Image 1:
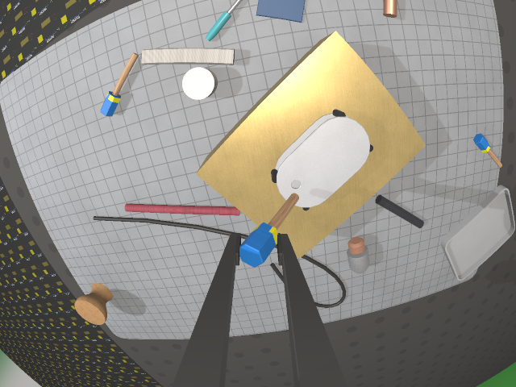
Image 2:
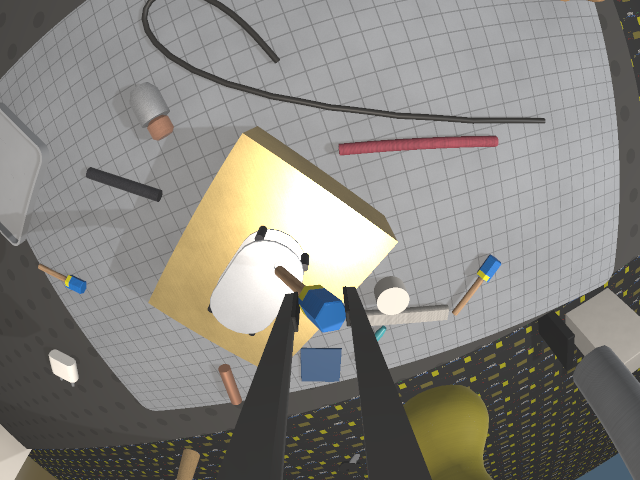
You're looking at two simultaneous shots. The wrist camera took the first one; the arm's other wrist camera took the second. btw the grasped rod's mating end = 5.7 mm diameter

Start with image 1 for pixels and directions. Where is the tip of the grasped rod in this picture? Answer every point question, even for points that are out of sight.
(295, 196)
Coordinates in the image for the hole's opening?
(296, 184)
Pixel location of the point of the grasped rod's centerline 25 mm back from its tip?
(279, 217)
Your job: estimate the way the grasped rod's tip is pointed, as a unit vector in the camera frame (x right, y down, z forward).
[0.45, -0.45, 0.77]
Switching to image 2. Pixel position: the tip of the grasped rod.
(279, 270)
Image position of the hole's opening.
(279, 267)
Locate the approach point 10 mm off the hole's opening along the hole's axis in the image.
(277, 276)
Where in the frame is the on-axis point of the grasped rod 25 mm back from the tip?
(297, 286)
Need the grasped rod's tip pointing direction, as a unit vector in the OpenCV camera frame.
[-0.44, -0.21, 0.88]
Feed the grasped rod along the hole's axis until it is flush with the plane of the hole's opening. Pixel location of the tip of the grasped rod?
(281, 261)
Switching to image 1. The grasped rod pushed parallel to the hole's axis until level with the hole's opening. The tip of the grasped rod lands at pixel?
(293, 189)
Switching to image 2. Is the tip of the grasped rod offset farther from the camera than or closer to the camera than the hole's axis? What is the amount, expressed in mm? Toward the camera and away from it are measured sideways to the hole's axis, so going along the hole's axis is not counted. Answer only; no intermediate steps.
4.1 mm closer
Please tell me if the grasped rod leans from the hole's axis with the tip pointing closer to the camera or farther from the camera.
Farther
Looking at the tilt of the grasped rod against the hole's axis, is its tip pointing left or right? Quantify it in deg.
23° left
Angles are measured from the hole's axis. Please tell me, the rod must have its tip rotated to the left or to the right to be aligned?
To the right.
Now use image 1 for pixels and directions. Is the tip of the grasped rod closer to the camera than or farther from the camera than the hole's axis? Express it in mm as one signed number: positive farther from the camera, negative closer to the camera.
2.9
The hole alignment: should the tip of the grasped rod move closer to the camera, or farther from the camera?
Closer
